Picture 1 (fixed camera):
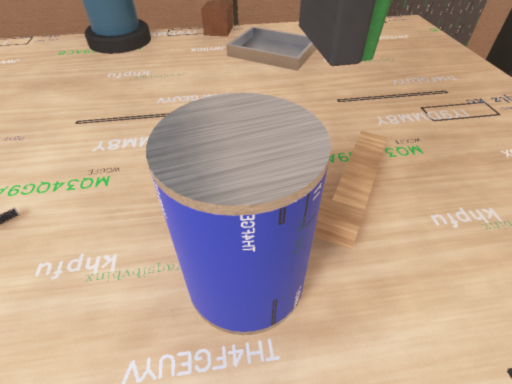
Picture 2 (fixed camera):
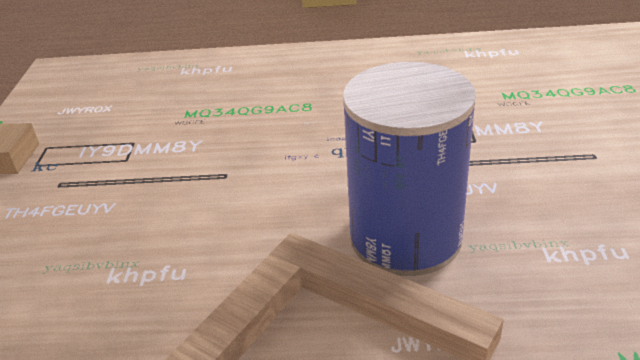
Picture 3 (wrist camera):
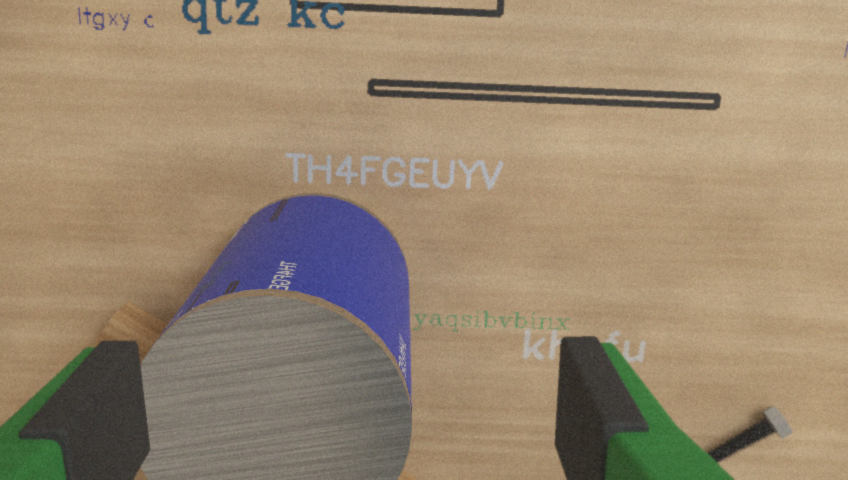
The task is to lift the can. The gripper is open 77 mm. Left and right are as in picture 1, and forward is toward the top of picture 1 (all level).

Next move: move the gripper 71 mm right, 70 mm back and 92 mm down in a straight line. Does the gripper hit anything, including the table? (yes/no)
no
